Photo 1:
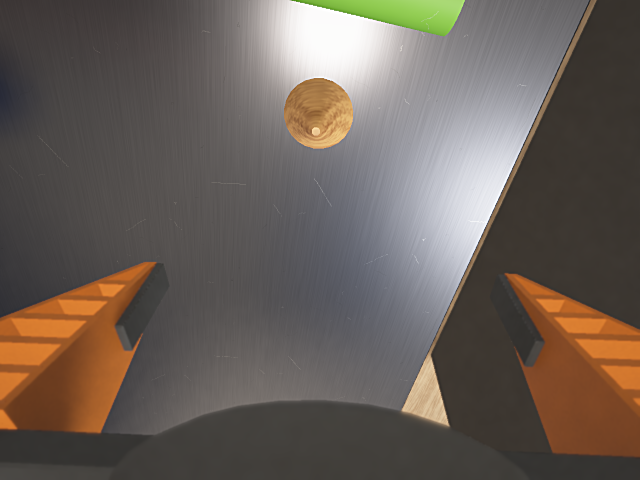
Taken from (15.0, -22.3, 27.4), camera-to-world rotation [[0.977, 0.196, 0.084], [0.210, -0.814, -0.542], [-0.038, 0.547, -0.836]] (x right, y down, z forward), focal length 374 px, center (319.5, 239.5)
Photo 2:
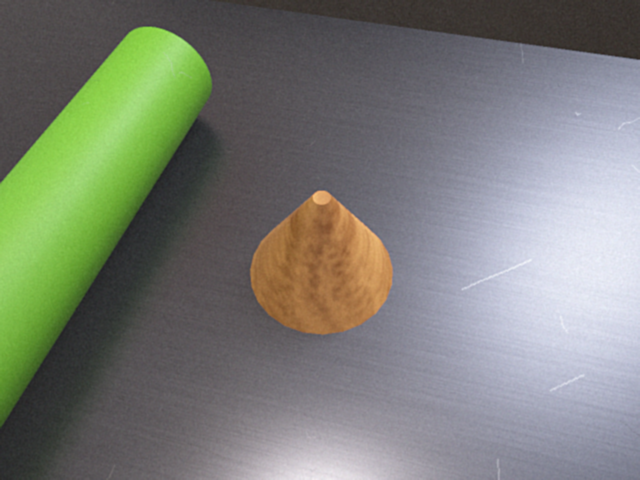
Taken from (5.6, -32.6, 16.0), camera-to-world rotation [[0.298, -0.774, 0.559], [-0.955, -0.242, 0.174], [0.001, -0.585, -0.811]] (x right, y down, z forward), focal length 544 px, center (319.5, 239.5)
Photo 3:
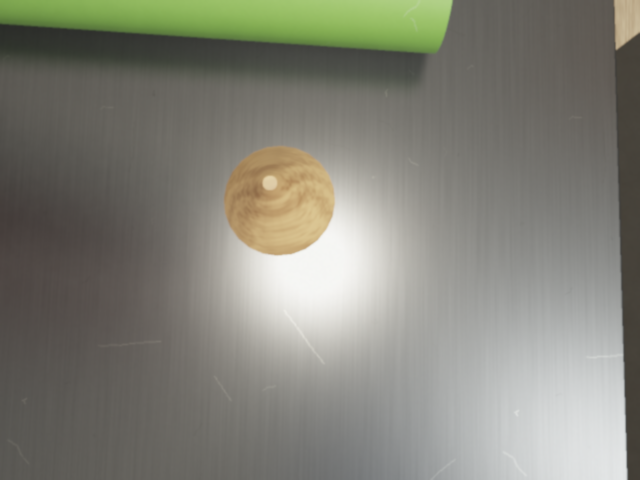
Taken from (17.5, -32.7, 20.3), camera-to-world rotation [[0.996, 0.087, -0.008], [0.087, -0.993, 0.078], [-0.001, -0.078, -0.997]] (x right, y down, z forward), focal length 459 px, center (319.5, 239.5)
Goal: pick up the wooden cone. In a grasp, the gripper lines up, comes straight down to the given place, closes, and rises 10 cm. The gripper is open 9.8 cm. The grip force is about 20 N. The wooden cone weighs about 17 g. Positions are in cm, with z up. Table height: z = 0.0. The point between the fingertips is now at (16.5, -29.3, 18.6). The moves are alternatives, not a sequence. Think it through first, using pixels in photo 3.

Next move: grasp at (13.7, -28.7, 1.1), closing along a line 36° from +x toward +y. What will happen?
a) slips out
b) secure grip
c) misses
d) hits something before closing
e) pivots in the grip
Open fingertips: (138, 231) and (337, 114)
Their height above the table: 1.1 cm
Way in: clear.
The fingers overlap it by 1.0 cm from their tips.
They meet a corner or a slope.
That's too steep for friction to hold.
Answer: a

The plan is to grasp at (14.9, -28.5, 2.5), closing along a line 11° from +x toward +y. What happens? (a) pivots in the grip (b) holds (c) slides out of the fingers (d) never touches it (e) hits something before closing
Open fingertips: (141, 177) and (387, 150)
Their height above the table: 2.5 cm
Way in: clear.
The fingers overlap it by 0.7 cm from their tips.
They meet a corner or a slope.
That's too steep for friction to hold.
Answer: c
